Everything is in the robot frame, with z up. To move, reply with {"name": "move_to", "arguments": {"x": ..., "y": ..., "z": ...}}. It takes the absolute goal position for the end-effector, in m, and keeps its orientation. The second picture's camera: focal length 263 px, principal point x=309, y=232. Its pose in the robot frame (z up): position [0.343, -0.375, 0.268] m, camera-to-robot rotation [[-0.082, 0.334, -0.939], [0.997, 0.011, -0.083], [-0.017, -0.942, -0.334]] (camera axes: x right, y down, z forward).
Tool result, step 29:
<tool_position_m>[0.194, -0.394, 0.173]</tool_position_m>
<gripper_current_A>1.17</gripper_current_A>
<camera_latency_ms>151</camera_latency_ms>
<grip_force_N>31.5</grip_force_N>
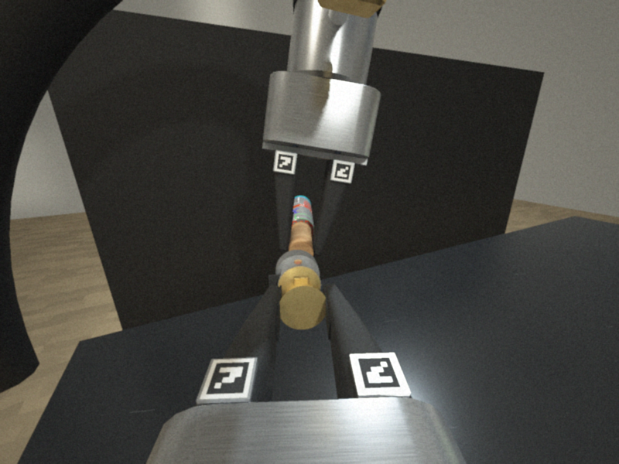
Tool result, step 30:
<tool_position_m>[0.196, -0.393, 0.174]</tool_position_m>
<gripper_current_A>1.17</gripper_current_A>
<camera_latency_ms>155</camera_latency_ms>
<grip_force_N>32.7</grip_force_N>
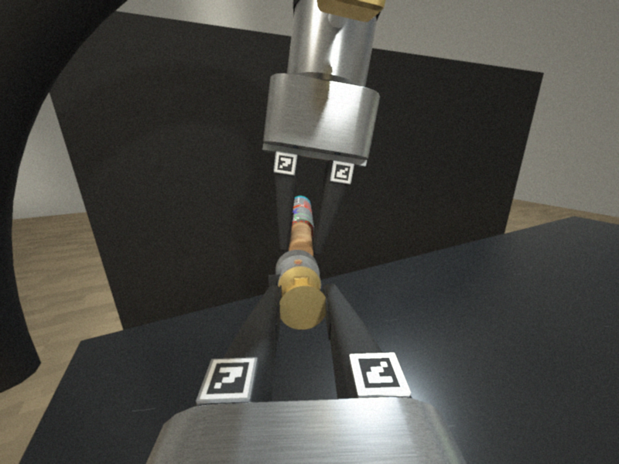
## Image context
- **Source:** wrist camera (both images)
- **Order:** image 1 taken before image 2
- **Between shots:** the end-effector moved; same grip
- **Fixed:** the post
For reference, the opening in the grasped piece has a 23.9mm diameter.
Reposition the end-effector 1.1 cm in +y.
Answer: {"name": "move_to", "arguments": {"x": 0.196, "y": -0.382, "z": 0.174}}
